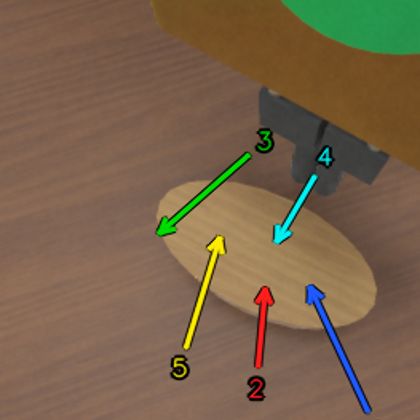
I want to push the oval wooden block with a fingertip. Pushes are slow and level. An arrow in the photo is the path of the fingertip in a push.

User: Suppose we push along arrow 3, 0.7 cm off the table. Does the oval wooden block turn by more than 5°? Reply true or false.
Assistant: true
